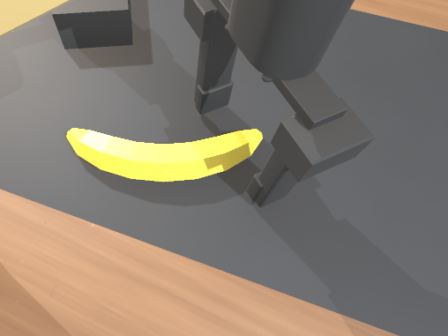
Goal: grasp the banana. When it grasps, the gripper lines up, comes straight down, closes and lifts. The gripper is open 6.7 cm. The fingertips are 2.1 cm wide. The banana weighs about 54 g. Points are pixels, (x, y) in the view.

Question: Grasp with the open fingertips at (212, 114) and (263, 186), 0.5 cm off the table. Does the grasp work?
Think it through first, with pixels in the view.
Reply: Way in: clear.
The fingers overlap it by 1.7 cm from their tips.
Width at the pads: 2.5 cm
Once gripped, the pads press on it about 5° from head-on.
Weight: about 54 g
Center of mass: (163, 155), 5.3 cm horizontally from the middle of where it's gripped
The pads can hold that.
Answer: Yes
